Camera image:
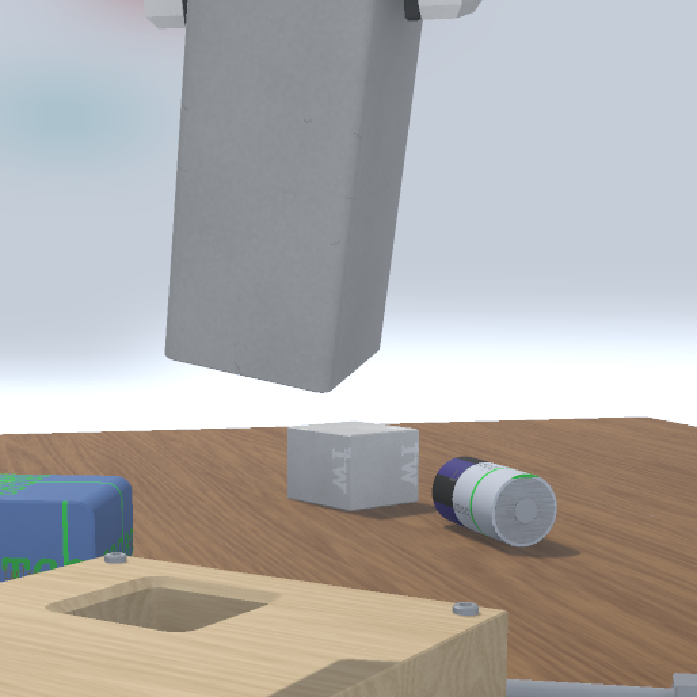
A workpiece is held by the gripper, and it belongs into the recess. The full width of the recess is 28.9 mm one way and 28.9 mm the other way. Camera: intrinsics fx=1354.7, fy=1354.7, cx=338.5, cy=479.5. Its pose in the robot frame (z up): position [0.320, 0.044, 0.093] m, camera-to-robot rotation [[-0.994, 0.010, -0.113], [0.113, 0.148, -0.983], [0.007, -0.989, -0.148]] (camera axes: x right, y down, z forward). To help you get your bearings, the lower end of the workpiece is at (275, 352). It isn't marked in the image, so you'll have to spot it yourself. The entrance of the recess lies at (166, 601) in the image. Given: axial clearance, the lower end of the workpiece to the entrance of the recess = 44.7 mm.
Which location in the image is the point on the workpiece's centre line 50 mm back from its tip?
(307, 34)

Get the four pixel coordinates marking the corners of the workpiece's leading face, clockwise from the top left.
(159, 357), (230, 315), (383, 348), (327, 395)

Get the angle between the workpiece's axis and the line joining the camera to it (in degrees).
72°

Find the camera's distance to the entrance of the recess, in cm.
24.3 cm

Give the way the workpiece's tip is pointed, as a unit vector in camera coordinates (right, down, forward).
[-0.11, 0.91, 0.39]

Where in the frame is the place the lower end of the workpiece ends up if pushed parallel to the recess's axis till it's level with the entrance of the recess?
(275, 619)

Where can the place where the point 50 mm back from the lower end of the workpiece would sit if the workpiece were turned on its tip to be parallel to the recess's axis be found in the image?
(275, 35)

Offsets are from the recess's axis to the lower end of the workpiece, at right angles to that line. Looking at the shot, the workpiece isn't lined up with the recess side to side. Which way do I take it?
Left

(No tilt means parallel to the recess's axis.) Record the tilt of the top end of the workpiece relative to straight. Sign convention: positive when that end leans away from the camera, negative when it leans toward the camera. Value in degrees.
-15°

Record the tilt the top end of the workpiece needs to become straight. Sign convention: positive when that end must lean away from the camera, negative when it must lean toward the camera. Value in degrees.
15°

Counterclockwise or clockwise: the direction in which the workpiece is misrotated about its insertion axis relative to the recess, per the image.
counterclockwise

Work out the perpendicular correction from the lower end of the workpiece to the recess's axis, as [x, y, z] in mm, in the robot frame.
[18.4, -14.4, 0.0]

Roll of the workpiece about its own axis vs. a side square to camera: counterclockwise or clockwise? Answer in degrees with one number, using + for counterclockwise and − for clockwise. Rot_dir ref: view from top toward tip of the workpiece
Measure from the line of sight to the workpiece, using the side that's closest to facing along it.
-20

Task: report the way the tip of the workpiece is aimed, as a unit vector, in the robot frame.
[0.08, -0.27, -0.96]

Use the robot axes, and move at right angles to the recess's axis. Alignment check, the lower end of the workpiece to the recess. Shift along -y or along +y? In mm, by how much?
-y, 14.4 mm

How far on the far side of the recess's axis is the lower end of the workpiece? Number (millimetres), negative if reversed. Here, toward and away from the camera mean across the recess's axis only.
-13.9

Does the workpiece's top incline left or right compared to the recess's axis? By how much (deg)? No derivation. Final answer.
Right, 5°
